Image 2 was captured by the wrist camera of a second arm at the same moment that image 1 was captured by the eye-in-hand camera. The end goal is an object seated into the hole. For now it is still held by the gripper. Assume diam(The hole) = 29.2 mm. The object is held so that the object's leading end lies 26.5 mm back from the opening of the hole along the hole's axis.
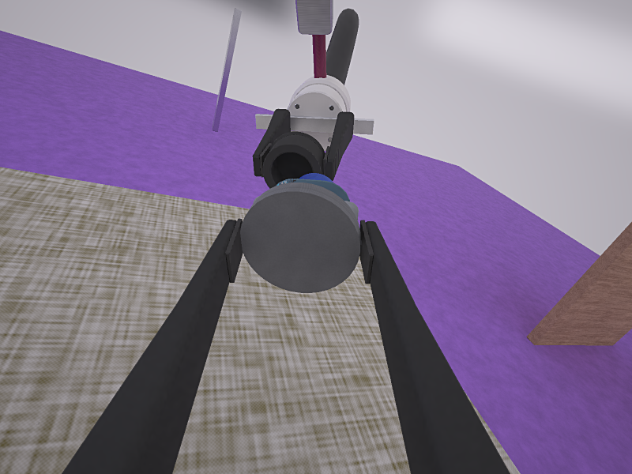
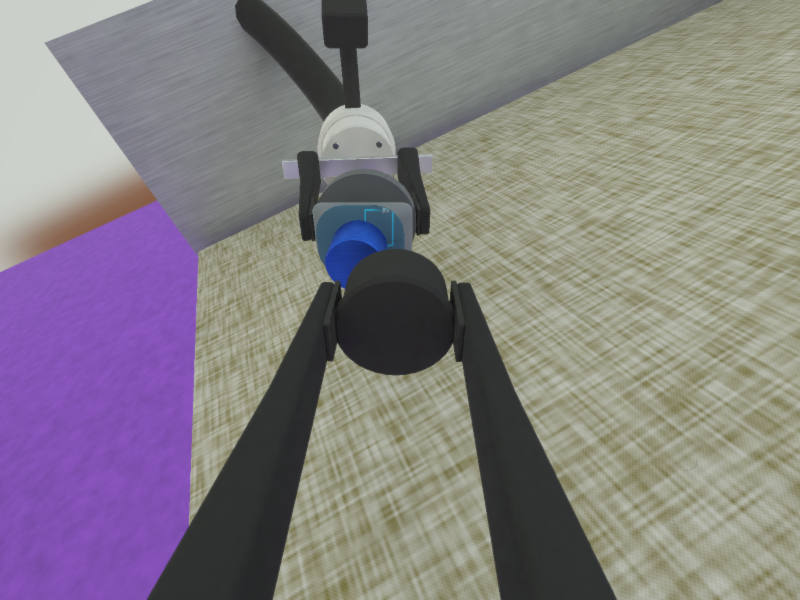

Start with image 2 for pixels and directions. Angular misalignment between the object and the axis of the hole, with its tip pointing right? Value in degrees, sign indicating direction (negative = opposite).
-1
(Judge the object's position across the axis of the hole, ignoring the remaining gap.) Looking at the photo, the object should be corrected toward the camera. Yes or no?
Yes
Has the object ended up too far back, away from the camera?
Yes
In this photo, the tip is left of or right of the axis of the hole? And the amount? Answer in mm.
Left, 19.2 mm
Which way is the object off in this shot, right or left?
It's off to the left.
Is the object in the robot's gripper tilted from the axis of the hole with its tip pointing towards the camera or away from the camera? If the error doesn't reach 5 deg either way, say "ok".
ok
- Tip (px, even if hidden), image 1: (315, 193)
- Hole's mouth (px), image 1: (291, 173)
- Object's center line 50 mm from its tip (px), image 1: (302, 236)
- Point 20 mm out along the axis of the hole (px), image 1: (286, 185)
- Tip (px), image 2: (354, 266)
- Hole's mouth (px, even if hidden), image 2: (396, 294)
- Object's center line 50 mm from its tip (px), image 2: (365, 224)
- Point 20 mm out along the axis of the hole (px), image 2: (396, 270)
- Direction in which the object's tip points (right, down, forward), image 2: [-0.04, 0.54, -0.84]
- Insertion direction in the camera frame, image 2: [-0.02, 0.53, -0.84]
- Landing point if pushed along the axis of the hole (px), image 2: (348, 296)
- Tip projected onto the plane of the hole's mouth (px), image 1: (319, 177)
